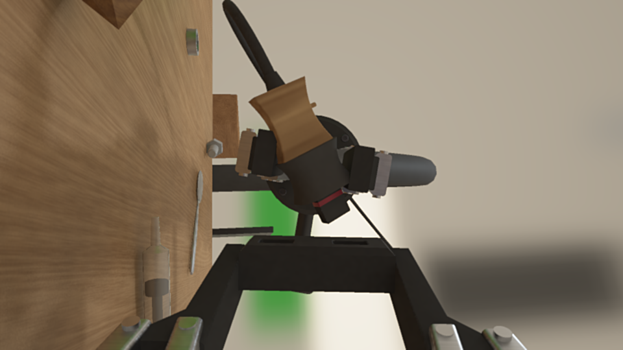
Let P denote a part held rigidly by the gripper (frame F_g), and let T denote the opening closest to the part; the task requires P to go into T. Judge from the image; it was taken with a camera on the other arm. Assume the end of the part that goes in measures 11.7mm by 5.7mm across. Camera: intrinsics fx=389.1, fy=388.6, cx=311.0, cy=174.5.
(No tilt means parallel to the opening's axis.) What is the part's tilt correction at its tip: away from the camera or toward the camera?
The tip needs 9° toward the camera.
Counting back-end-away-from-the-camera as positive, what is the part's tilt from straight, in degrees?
-9 degrees
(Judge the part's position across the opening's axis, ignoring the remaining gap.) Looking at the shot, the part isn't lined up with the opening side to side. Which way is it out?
Left
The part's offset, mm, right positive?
-5.5 mm
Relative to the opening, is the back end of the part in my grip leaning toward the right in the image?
No
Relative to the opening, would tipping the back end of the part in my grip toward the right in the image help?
Yes
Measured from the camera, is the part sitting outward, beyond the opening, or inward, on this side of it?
Outward
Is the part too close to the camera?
No.
